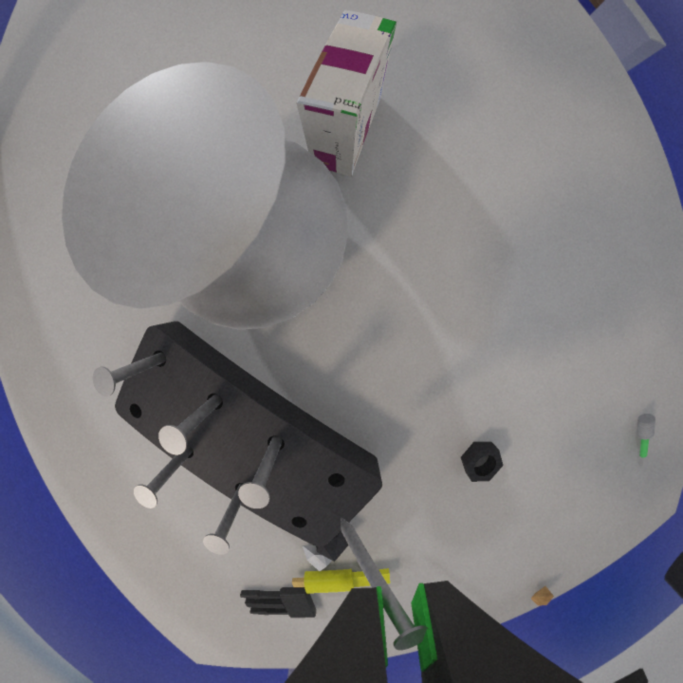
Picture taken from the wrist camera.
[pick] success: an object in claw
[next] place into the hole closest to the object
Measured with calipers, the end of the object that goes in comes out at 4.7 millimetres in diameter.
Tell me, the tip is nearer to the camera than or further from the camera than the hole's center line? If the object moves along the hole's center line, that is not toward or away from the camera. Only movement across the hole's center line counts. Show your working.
Tip at (341, 518), hole at (336, 480)
Gap along the axis ≈ 22.6 mm
Pushed straight in, it lands at (341, 486)
Its miss has a component of 6.6 px further from the camera
Scale that way ≈ 1.8 px/mm
Offset = 6.6 / 1.8 = 3.7 mm
Answer: Further

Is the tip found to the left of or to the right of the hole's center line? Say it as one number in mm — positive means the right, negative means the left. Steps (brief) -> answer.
Tip at (341, 518), hole at (336, 480)
Gap along the axis ≈ 22.6 mm
Pushed straight in, it lands at (341, 486)
Its miss has a component of 5.1 px to the right
Scale that way ≈ 2.24 px/mm
Offset = 5.1 / 2.24 = 2.3 mm
Answer: 2.3

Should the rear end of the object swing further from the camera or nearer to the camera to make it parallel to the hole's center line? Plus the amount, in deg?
2 degrees further

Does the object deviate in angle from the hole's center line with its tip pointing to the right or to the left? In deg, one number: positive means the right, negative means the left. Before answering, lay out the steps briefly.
Tip at (341, 518)
50 mm back along its center line: (396, 613)
If it were straight, that would be at (341, 624)
The difference has a component of 55.4 px to the right
At about 3.66 px/mm, that's 55.4 / 3.66 = 15.1 mm
Its rear end leans asin(15.1 / 50) = 18° that way, so its tip points to the left
Answer: -18
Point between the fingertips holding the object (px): (396, 594)
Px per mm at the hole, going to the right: 2.3
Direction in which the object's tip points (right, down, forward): [-0.30, -0.12, 0.95]
